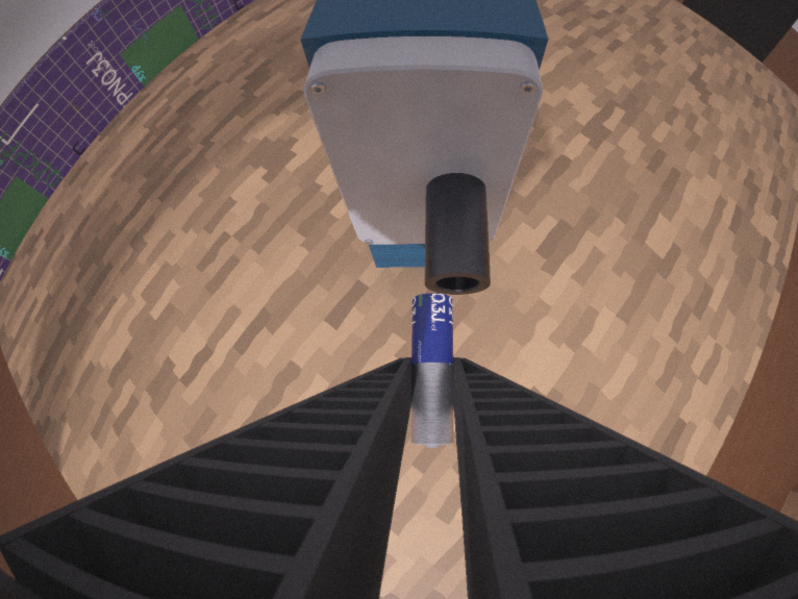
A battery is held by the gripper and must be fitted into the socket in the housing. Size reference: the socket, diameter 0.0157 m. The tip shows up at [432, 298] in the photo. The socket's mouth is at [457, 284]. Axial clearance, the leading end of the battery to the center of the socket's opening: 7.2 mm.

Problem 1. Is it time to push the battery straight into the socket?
Not yet. Shift the battery 9.0 mm to the right and 5.5 mm further from the camera. Then guide it straight in.
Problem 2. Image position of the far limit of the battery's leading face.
[433, 304]
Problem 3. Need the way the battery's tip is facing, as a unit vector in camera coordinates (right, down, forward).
[0.00, -0.99, 0.17]
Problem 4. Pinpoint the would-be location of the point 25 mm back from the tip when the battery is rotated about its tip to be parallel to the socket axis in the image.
[432, 369]
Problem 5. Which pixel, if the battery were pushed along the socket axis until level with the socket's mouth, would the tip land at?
[432, 279]
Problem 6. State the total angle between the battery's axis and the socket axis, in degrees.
0
